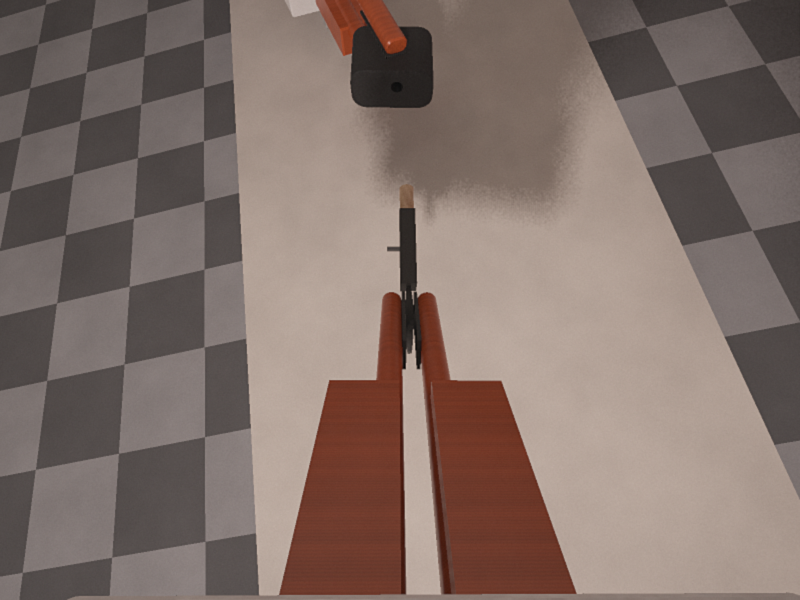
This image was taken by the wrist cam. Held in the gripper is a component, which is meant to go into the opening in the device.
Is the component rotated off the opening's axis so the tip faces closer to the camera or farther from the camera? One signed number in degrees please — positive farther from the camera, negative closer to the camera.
-4

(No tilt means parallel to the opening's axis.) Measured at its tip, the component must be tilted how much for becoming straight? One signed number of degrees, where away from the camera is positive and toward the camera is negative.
+4°

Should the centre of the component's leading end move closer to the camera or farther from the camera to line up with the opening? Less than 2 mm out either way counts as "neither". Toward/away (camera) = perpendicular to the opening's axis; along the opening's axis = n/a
Farther

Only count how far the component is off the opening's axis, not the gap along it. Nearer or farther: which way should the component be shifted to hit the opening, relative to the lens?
Farther

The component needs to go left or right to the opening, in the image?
Left

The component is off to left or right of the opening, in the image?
Right

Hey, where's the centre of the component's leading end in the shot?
[406, 187]

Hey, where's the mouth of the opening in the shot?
[396, 87]

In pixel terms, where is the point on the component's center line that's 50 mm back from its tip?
[408, 300]

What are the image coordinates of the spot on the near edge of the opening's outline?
[396, 81]

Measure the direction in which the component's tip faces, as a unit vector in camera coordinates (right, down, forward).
[-0.02, -0.96, 0.29]

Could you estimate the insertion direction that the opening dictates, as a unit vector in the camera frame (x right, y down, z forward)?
[0.00, -0.93, 0.36]

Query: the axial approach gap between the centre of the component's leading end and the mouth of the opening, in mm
67 mm

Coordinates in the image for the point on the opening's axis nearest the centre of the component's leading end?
[395, 199]

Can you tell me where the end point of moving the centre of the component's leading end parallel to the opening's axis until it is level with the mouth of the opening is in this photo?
[406, 72]

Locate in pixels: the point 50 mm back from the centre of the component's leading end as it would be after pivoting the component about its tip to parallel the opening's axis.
[406, 297]

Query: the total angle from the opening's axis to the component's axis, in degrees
5 degrees
